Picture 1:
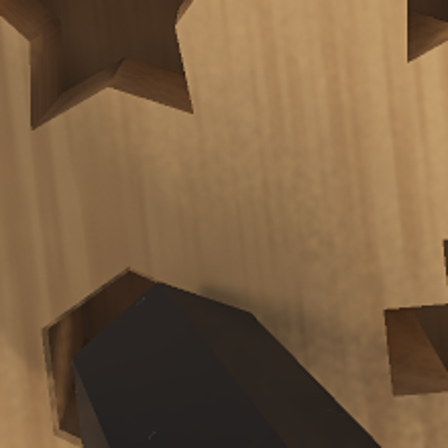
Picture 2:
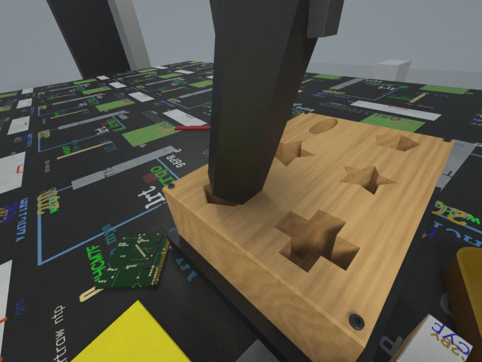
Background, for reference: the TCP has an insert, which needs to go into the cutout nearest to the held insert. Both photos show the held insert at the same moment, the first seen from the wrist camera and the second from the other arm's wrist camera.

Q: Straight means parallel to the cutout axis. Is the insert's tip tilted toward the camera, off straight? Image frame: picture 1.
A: No.
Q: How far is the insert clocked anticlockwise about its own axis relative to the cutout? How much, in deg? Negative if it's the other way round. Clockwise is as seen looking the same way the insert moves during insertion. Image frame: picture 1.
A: 0
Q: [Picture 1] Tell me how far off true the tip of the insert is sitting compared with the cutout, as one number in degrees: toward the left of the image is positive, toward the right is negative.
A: 19°
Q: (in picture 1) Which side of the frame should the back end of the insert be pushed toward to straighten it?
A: Left
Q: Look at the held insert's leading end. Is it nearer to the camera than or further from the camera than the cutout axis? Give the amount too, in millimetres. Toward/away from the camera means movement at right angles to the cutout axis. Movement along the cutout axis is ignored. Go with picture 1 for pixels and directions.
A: Nearer, 2 mm
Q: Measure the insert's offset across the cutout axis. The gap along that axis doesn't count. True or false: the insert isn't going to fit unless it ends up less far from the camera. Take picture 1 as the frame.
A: False
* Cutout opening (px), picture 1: (141, 374)
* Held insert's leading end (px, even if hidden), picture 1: (167, 383)
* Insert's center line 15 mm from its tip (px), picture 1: (193, 425)
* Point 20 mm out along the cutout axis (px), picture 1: (133, 433)
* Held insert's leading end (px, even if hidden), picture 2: (234, 182)
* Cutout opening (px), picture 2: (228, 188)
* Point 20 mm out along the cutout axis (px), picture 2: (225, 165)
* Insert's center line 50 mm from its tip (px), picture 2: (246, 123)
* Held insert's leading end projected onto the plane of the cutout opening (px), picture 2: (235, 190)
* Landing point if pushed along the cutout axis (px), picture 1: (169, 365)
